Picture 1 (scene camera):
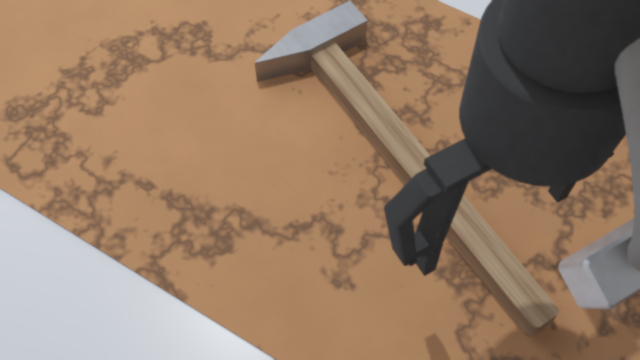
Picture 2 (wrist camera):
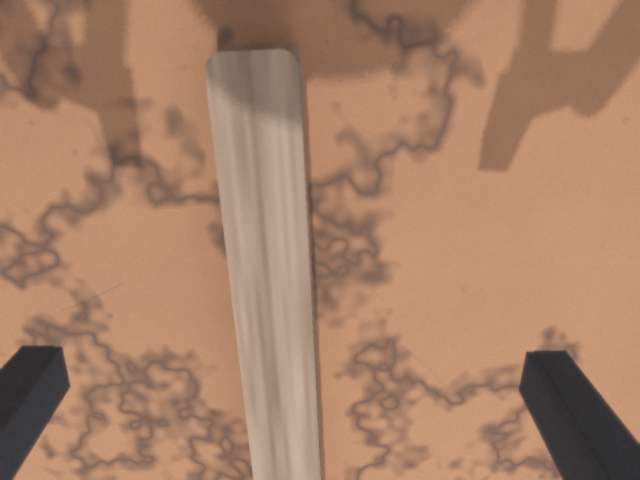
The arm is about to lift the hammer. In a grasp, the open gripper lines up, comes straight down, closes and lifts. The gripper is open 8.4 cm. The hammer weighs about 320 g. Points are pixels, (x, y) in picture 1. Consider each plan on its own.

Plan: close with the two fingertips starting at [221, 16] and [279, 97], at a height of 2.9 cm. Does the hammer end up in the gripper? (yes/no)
no

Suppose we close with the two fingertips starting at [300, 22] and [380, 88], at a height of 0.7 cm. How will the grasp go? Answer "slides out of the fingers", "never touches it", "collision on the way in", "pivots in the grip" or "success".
success

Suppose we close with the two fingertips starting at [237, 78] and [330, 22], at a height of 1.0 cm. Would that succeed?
No.

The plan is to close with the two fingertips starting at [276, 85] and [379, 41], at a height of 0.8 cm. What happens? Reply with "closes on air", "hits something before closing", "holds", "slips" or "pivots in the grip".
holds
